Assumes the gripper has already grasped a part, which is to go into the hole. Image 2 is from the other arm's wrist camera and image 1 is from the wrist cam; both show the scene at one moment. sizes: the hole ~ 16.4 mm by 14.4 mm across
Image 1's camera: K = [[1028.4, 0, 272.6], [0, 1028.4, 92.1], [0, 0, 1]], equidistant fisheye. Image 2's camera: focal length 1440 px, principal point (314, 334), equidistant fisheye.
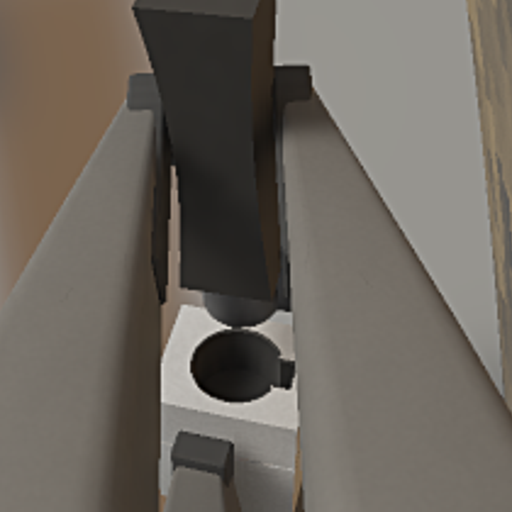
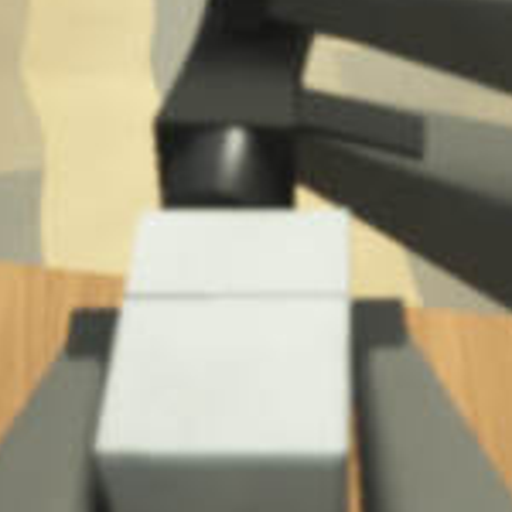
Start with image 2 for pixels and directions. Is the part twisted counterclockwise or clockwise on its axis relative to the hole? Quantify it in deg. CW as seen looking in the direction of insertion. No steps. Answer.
Counterclockwise, 1°
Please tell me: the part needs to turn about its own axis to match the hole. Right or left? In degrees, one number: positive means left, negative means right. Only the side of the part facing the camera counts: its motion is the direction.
1
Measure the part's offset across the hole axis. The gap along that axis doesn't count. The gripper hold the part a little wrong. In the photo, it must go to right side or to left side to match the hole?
Right side
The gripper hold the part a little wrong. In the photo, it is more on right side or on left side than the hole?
Left side
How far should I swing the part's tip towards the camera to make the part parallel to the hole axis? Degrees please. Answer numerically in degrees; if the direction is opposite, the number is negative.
3
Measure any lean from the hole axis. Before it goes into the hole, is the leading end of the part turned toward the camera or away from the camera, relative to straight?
away
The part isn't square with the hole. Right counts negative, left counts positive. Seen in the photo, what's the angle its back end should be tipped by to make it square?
3°
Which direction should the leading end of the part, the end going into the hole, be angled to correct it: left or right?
right
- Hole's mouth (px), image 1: (236, 364)
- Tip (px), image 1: (242, 297)
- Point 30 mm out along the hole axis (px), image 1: (234, 240)
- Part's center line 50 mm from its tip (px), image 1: (217, 51)
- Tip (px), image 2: (211, 235)
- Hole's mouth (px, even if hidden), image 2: (251, 305)
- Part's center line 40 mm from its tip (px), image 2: (256, 37)
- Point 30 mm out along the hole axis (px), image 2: (266, 140)
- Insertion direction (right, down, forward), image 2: [-0.03, 0.67, -0.74]
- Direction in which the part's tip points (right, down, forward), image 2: [-0.09, 0.70, -0.71]
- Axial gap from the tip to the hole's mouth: 11.5 mm
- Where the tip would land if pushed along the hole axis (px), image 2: (202, 304)
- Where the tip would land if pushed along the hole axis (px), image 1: (243, 341)
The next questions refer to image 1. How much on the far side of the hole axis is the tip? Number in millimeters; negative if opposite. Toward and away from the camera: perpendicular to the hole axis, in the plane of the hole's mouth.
4.8
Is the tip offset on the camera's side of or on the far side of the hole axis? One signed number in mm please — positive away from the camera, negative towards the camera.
4.8
